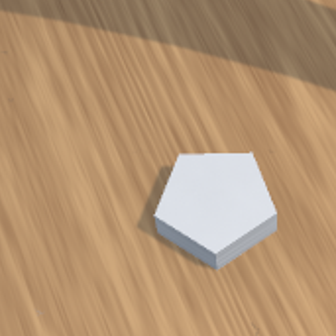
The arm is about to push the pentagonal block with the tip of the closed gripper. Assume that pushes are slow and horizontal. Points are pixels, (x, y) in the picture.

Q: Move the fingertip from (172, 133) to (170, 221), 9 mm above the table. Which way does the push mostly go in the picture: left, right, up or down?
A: down

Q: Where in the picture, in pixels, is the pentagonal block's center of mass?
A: (216, 206)

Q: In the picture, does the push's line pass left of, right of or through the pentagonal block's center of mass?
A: Left of it

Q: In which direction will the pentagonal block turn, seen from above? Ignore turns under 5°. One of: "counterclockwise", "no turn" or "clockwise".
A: counterclockwise
